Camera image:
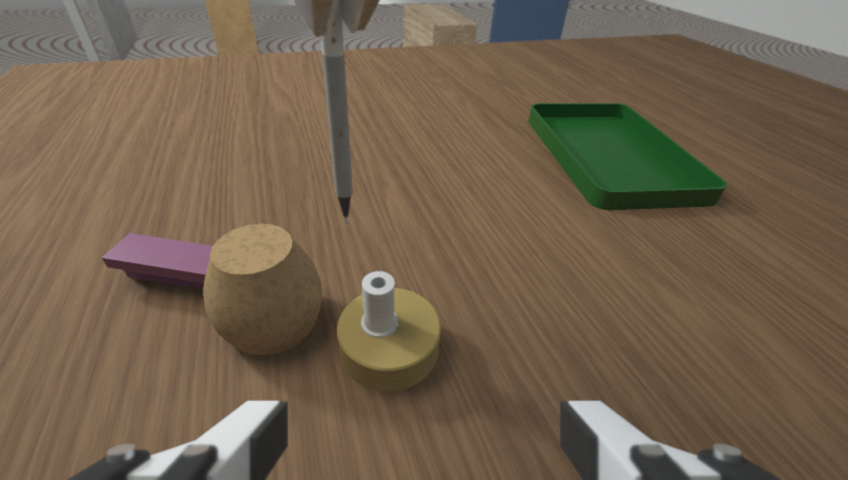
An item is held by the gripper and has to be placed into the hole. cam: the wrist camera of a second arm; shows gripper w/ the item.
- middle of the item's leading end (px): (346, 223)
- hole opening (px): (378, 282)
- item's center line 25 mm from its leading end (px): (342, 174)
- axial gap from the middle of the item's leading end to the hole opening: 34.9 mm
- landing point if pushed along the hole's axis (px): (351, 279)
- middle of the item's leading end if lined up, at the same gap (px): (376, 226)
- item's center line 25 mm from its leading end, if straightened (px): (341, 174)
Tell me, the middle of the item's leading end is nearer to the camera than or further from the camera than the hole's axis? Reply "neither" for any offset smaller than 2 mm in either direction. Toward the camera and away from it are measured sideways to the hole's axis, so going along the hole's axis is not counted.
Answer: further
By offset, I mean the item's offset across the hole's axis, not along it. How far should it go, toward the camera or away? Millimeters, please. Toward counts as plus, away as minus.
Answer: +3.7 mm
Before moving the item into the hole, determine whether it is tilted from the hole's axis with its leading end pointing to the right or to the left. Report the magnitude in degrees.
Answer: 1 degree left
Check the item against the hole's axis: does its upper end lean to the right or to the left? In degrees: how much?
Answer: 1 degree right
